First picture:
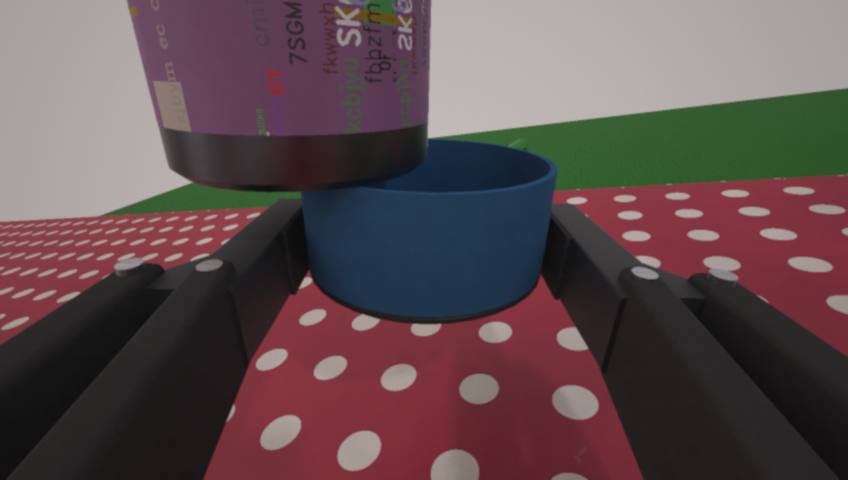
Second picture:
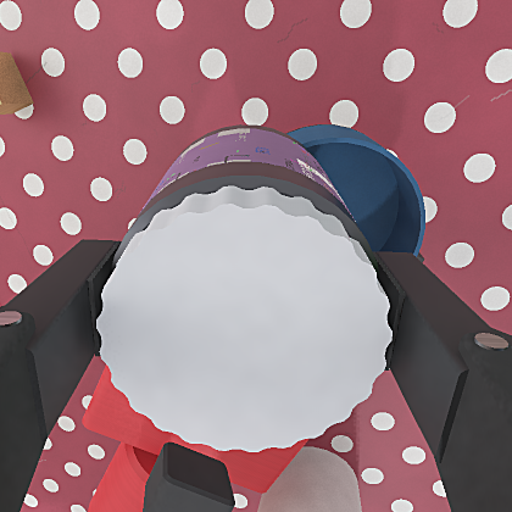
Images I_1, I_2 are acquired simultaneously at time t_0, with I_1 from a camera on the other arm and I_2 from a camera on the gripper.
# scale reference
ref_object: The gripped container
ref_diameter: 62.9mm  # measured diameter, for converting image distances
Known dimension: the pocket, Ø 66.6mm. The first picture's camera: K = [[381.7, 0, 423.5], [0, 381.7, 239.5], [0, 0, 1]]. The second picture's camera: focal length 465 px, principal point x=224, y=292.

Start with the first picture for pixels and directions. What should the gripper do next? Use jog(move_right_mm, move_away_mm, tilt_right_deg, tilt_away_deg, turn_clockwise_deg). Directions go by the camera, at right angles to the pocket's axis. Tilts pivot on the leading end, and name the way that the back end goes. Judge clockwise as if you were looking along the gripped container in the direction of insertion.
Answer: jog(32.1, 2.1, 0, 0, 0)

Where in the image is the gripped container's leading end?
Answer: x=309, y=160

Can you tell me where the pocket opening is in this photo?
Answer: x=427, y=158

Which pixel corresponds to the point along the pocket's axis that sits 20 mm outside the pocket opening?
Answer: x=429, y=81

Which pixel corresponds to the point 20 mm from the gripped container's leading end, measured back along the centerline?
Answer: x=300, y=78

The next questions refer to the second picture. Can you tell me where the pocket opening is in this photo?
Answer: x=328, y=234

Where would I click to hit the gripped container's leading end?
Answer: x=245, y=213

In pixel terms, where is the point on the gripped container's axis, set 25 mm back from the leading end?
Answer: x=244, y=238

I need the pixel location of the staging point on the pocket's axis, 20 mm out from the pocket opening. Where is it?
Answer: x=337, y=256

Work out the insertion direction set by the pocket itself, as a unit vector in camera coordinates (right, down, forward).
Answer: [0.05, -0.46, 0.88]

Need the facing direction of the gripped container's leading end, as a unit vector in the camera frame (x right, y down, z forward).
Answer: [0.05, -0.46, 0.88]

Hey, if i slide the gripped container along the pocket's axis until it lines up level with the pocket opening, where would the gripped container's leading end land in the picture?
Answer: x=245, y=213

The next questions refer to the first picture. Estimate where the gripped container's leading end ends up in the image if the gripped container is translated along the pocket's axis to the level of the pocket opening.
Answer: x=309, y=160
